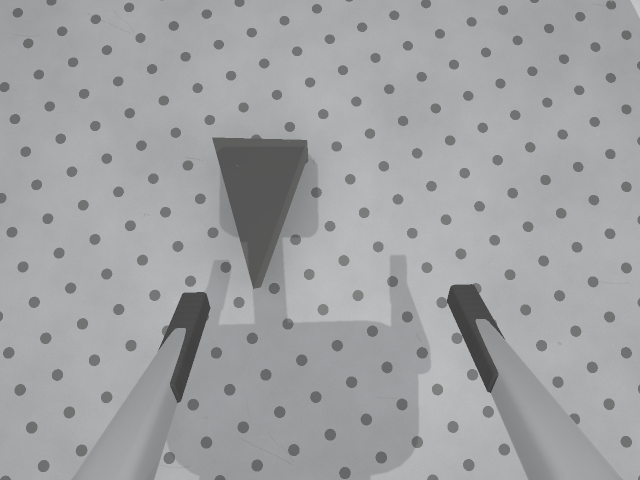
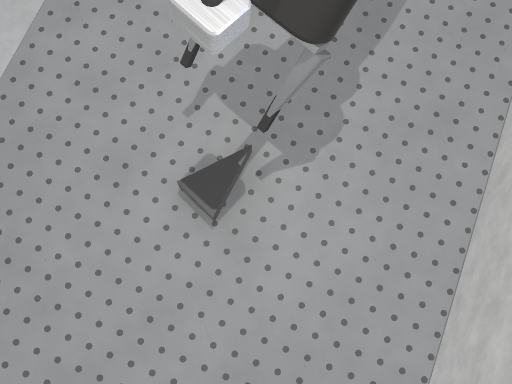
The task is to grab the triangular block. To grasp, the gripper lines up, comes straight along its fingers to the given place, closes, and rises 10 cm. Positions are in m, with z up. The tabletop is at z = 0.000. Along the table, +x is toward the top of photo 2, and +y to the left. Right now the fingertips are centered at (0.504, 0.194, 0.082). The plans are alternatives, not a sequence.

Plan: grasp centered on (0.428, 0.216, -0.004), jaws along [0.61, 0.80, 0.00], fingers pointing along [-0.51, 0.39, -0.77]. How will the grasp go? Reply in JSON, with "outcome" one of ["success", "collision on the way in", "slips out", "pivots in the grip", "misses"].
{"outcome": "collision on the way in"}

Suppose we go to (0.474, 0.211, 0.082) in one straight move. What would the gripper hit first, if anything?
Nothing

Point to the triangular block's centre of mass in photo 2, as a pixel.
(214, 183)

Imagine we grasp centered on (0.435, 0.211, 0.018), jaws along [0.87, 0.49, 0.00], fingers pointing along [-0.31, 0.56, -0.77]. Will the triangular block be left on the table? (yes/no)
no

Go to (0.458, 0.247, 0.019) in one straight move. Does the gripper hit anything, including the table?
Yes

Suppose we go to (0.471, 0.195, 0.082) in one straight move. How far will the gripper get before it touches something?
All the way
